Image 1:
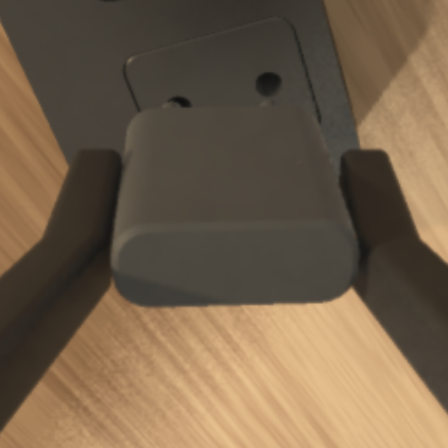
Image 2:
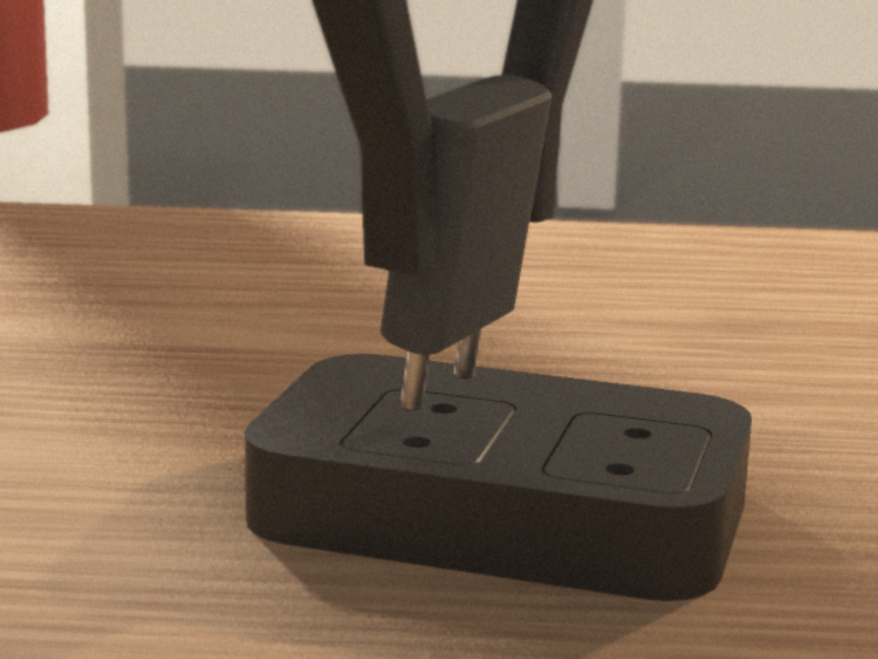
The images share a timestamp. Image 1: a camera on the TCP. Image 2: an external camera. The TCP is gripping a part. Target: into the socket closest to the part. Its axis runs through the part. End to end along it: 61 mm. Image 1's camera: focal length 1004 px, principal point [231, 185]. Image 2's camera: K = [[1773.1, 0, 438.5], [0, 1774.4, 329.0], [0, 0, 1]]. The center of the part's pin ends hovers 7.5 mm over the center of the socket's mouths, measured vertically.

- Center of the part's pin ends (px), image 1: [220, 110]
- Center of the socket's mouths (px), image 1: [223, 96]
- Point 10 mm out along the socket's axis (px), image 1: [223, 122]
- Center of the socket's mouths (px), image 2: [430, 424]
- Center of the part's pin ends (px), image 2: [438, 390]
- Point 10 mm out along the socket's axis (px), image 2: [431, 377]
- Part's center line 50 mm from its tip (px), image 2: [475, 154]
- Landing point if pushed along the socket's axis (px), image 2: [437, 425]
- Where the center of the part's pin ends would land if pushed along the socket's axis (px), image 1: [220, 91]
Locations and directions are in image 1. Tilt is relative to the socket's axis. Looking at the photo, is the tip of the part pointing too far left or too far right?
It's pointing too far left.
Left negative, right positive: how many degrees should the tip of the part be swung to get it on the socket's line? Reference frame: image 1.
2°
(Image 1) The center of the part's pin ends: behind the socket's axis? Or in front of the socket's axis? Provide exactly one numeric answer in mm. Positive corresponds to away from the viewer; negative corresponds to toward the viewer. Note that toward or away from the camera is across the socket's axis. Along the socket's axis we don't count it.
-1.3
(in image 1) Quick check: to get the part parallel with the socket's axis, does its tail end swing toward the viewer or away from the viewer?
Away
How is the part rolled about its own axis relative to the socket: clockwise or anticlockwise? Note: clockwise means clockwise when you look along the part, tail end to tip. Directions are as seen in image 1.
Clockwise
